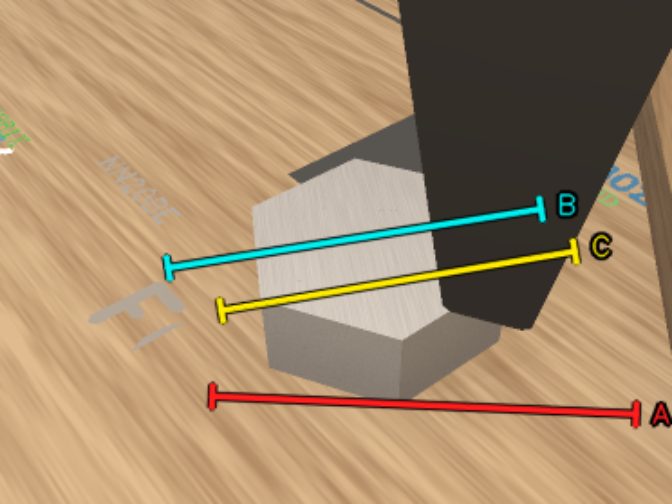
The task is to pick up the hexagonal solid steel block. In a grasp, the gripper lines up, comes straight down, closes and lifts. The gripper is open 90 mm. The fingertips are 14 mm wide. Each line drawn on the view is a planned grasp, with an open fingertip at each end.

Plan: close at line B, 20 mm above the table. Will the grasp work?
Yes.
